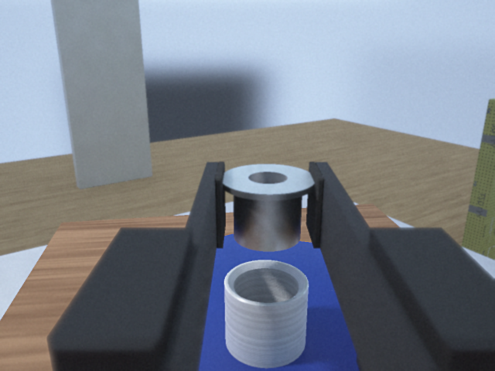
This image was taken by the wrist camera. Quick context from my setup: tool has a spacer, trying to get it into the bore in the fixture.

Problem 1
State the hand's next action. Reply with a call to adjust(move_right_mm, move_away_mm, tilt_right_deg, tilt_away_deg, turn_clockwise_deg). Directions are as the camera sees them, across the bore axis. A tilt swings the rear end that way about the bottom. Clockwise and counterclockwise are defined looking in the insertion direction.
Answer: adjust(0.0, 0.0, 0, 0, 0)
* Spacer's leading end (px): [266, 235]
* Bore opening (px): [266, 280]
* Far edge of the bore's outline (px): [266, 263]
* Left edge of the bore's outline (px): [233, 279]
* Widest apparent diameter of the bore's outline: 66 px
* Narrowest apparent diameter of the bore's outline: 35 px
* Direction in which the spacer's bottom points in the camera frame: [0.00, 0.94, 0.33]
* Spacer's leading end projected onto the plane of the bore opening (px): [266, 280]
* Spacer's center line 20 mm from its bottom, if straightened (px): [267, 179]
